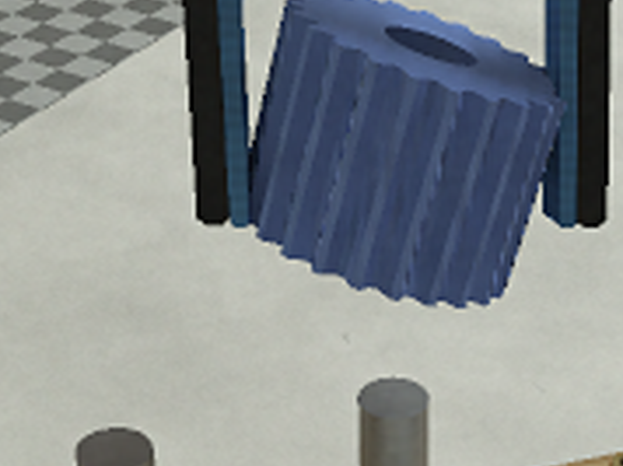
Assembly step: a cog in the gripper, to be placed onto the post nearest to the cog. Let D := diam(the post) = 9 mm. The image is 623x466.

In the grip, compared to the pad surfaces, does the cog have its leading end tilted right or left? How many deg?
Left, 16.4°
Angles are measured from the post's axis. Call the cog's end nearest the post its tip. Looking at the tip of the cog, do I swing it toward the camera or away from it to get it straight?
Away
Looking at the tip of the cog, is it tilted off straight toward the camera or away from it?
Toward
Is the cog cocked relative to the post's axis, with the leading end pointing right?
No
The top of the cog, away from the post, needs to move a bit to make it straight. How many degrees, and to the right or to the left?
16.1° to the left
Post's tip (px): (393, 397)
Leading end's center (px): (374, 244)
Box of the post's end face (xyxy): [357, 377, 429, 418]
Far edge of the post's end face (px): (393, 377)
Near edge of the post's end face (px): (394, 418)
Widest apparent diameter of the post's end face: 72 px
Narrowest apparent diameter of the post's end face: 41 px
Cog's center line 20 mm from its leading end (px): (423, 75)
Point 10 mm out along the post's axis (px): (393, 329)
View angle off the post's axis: 55.0°
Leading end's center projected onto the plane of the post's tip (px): (377, 397)
